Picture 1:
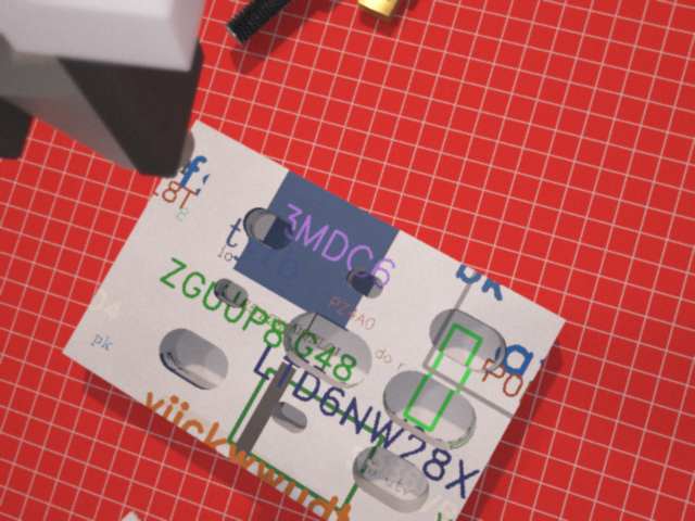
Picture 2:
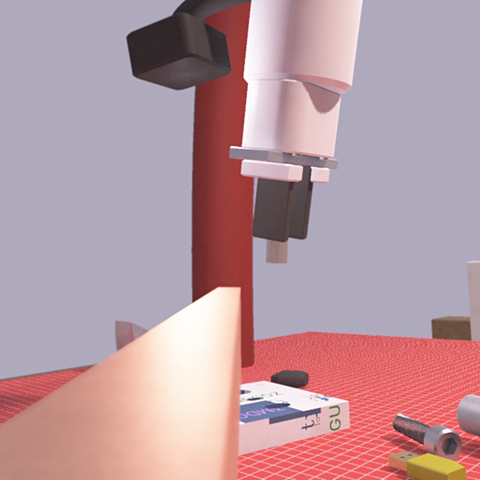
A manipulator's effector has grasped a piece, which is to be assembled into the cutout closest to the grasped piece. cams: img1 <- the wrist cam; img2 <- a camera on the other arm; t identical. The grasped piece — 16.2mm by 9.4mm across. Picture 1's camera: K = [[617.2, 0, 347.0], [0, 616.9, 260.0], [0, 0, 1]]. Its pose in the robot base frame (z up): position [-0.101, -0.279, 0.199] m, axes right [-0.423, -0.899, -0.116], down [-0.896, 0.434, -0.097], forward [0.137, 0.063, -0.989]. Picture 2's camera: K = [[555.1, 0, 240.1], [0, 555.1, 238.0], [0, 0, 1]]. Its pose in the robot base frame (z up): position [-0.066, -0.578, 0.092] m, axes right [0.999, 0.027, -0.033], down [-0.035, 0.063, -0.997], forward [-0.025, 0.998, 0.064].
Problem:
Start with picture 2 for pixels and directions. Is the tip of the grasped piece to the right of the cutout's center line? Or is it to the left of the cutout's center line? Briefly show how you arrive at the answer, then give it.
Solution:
Tip at (276, 263), cutout at (277, 405)
Gap along the axis ≈ 82.7 mm
Pushed straight in, it lands at (281, 405)
Its miss has a component of 4.0 px to the right
Scale that way ≈ 1.73 px/mm
Offset = 4.0 / 1.73 = 2.3 mm
=> Right

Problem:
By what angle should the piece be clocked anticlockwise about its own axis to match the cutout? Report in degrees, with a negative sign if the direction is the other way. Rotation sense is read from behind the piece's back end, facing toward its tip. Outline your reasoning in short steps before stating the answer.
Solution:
Across its tip, its midline runs from (269, 263) to (283, 263)
Matched to the cutout, that would run from (271, 263) to (281, 263)
So it's rolled about 23° anticlockwise
=> -23
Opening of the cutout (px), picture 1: (267, 228)
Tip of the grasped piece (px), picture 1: (151, 145)
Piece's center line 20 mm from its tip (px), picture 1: (86, 99)
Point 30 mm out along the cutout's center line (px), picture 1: (239, 211)
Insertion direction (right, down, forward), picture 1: [0.12, 0.10, 0.99]
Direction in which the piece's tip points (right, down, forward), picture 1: [0.16, 0.15, 0.98]
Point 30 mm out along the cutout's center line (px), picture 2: (275, 353)
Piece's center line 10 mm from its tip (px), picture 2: (277, 246)
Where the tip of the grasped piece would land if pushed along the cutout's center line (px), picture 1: (266, 220)
